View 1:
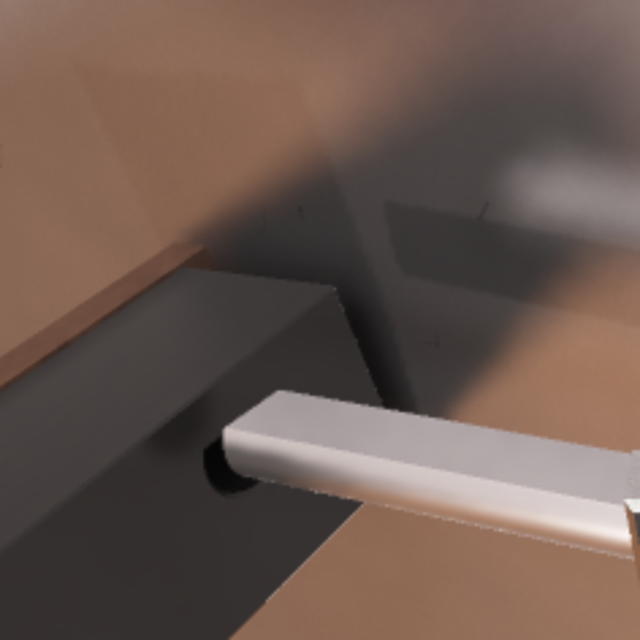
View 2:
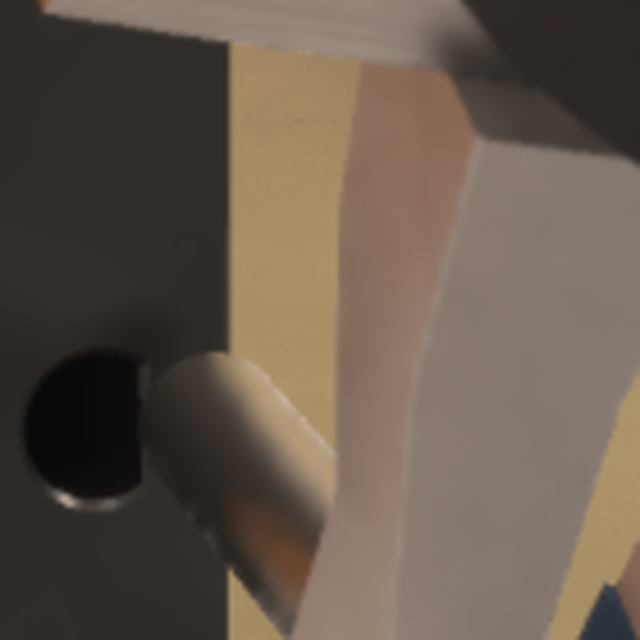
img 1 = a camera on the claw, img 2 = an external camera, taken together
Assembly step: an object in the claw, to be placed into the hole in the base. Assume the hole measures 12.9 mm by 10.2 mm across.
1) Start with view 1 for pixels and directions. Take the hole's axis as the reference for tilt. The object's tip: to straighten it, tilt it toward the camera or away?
Away, by 6°.

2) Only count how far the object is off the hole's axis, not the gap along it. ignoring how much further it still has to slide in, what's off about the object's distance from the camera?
it's too close

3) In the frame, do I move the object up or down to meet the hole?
down

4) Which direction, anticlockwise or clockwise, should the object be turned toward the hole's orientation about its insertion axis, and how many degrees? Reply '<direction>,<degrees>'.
anticlockwise,8

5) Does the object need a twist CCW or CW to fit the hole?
It needs an 8° twist CCW.
